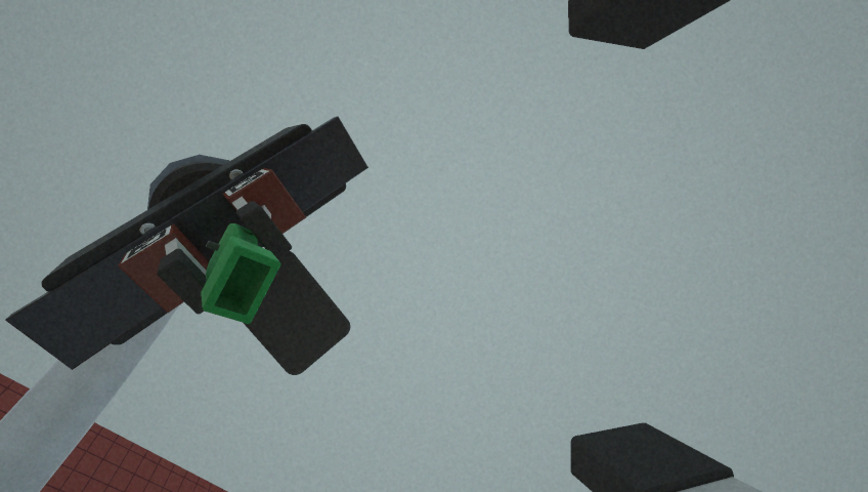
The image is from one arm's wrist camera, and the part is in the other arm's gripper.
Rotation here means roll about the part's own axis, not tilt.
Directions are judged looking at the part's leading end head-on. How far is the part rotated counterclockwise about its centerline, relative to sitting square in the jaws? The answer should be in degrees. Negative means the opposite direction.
+28

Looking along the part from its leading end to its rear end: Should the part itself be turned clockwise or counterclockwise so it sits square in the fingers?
Clockwise

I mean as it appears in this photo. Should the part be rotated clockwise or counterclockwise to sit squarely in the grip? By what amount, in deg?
Clockwise, 28°

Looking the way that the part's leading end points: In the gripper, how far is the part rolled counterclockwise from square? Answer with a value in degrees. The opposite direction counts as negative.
-28
